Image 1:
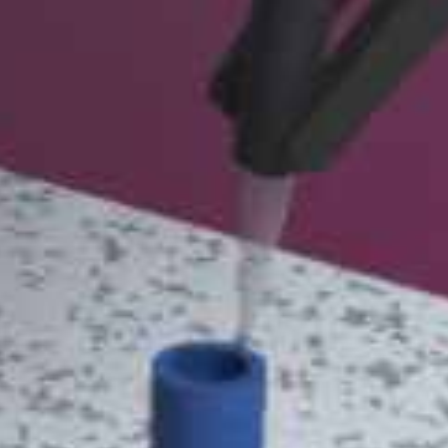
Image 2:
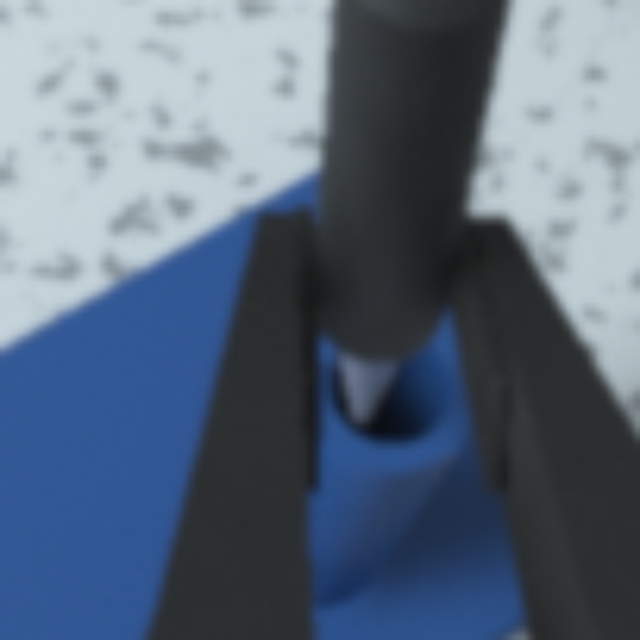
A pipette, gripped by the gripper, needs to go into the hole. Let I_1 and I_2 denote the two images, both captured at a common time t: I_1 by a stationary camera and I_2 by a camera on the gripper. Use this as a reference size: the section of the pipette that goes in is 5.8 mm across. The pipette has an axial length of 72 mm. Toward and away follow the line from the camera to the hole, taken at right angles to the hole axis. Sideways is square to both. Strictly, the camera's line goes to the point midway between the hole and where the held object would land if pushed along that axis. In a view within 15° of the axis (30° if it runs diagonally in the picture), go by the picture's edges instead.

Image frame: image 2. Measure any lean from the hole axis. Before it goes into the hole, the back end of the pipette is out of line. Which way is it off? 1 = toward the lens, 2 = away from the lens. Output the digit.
1

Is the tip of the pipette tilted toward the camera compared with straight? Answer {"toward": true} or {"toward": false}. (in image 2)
{"toward": false}

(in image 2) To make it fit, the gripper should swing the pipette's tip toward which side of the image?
Left

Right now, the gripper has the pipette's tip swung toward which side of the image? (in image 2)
Right

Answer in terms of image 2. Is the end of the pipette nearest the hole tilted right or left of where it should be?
right

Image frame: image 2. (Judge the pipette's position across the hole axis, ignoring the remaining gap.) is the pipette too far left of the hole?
yes

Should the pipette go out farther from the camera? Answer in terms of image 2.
Yes
